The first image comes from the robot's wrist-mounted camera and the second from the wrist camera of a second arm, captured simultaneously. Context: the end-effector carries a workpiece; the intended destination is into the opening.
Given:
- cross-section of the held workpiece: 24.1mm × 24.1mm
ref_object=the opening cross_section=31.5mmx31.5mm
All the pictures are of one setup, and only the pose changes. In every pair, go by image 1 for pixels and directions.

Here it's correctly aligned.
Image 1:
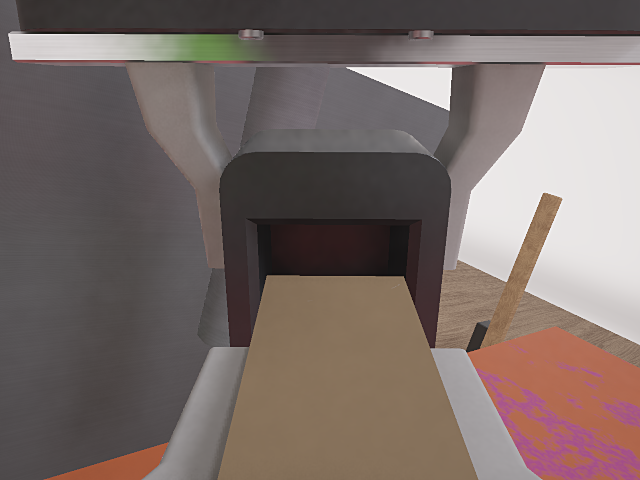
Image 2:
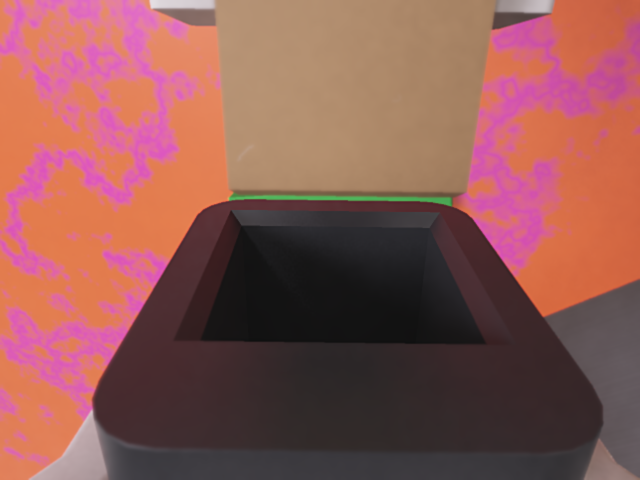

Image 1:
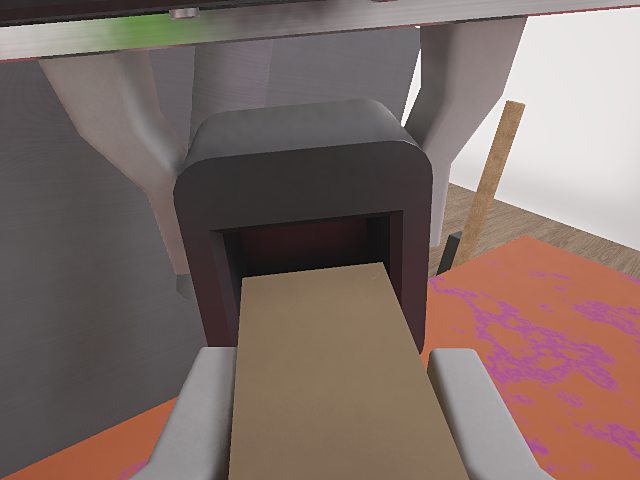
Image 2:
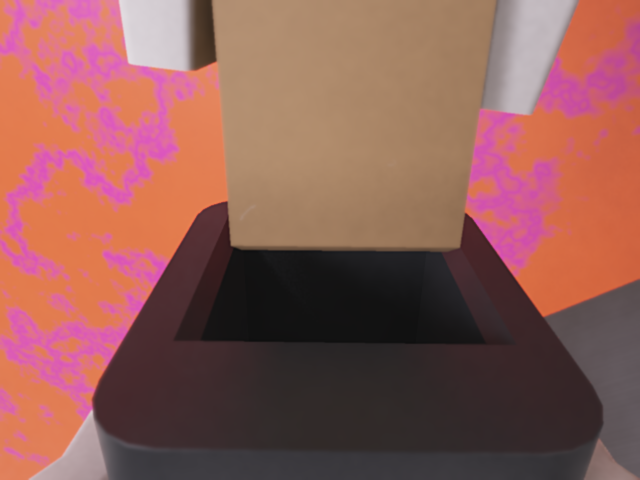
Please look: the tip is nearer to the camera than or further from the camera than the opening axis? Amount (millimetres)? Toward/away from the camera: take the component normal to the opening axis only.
Nearer, 0.4 mm

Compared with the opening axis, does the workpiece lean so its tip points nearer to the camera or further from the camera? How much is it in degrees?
0°

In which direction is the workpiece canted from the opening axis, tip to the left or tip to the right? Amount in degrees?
0°

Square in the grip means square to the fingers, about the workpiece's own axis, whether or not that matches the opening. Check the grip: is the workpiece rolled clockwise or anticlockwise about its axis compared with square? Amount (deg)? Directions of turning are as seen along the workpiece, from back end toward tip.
Anticlockwise, 4°

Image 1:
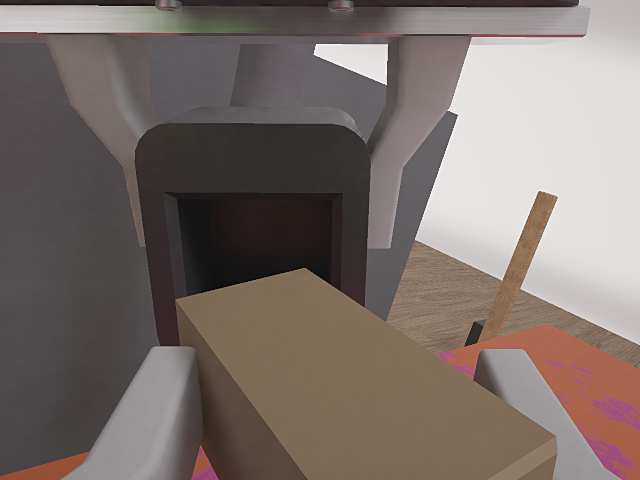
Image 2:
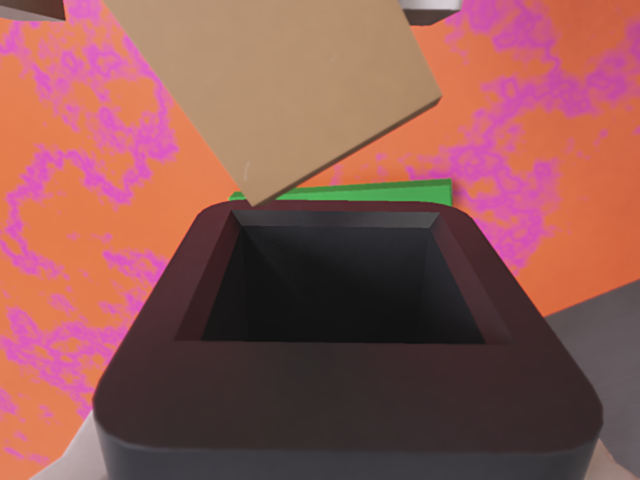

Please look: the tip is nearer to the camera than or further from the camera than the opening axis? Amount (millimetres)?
Further, 5.5 mm

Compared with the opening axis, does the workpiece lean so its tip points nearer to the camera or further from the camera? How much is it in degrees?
Further, 11°

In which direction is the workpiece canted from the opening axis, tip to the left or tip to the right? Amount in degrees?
Left, 30°

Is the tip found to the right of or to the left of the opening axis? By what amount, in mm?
Right, 1.5 mm

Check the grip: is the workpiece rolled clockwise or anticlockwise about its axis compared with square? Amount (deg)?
0°
